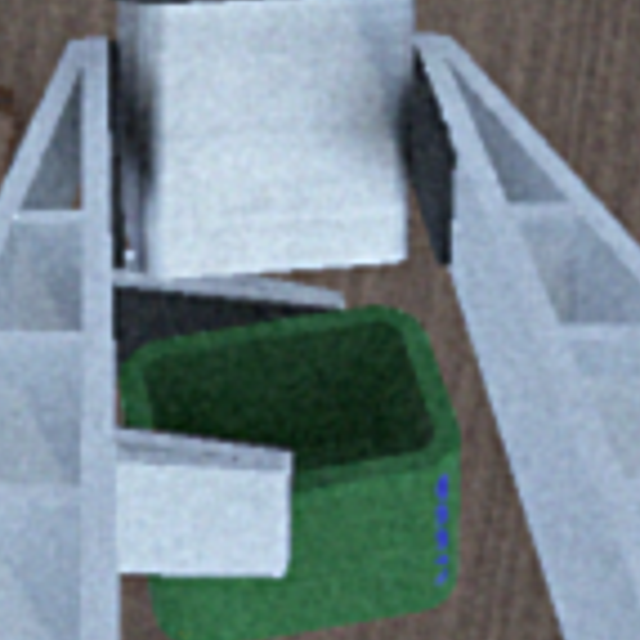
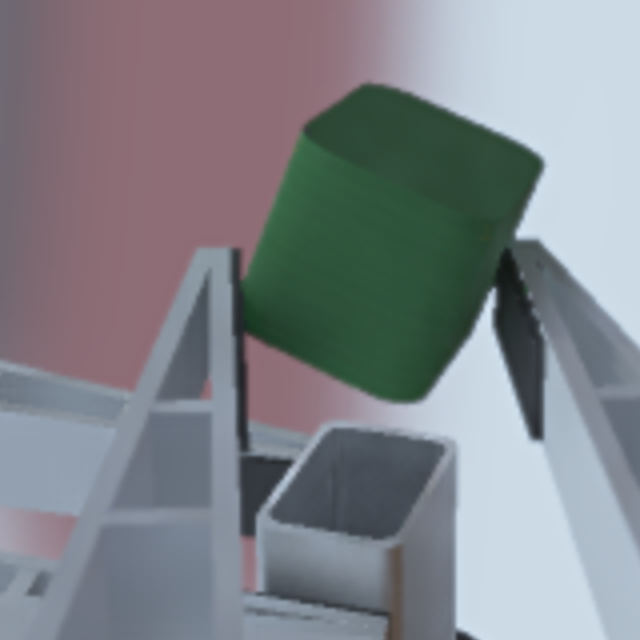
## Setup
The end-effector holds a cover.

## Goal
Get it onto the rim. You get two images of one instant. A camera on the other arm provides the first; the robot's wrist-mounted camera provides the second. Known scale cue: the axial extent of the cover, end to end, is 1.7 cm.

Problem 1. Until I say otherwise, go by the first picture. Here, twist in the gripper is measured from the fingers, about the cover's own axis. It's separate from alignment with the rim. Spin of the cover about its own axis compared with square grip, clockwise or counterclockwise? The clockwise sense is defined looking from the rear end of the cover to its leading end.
Clockwise
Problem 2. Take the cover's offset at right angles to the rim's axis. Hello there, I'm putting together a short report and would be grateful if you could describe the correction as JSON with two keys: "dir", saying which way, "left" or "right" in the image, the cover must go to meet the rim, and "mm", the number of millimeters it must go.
{"dir": "left", "mm": 2}
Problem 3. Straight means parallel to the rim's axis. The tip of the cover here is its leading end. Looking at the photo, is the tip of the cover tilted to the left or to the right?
To the left.
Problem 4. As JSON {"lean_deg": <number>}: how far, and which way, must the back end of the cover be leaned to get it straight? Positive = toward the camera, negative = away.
{"lean_deg": 21}
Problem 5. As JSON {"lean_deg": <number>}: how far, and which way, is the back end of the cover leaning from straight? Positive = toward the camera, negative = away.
{"lean_deg": -21}
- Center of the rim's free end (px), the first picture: (262, 233)
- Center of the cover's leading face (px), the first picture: (285, 402)
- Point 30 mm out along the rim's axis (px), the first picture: (261, 582)
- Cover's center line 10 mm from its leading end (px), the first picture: (290, 485)
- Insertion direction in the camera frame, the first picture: [-0.02, -0.96, -0.28]
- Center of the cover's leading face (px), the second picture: (356, 323)
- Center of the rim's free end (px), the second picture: (360, 480)
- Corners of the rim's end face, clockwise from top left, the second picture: (327, 417), (462, 438), (397, 551), (249, 525)
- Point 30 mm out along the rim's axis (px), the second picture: (358, 150)
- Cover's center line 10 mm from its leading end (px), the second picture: (398, 219)
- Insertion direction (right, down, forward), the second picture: [0.03, 0.94, 0.34]
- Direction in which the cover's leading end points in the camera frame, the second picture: [-0.33, 0.88, 0.34]
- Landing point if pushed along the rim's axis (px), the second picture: (357, 469)
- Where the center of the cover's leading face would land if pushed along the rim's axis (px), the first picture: (287, 236)
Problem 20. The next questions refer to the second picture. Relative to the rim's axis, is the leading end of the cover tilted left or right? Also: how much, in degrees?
21 deg left
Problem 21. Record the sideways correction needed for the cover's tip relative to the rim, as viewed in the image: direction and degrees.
Right, 21°
